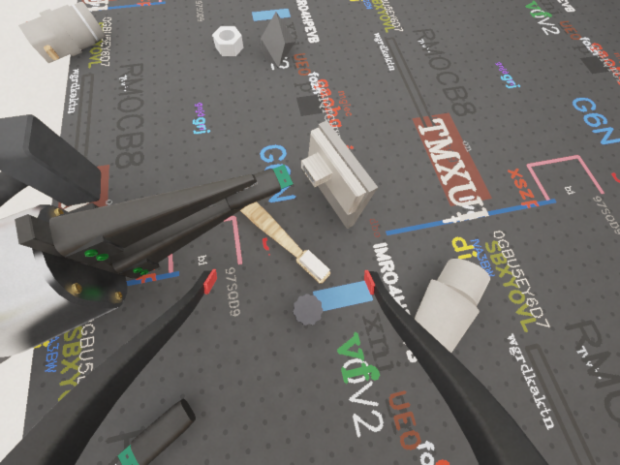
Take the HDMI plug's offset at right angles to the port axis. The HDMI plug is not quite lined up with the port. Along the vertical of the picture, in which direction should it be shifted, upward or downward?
Downward
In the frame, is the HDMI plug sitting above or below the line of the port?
Above
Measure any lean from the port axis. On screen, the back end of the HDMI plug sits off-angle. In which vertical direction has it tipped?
Up
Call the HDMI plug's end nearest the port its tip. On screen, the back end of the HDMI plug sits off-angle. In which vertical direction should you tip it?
Down
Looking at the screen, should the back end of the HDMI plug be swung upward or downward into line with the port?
downward
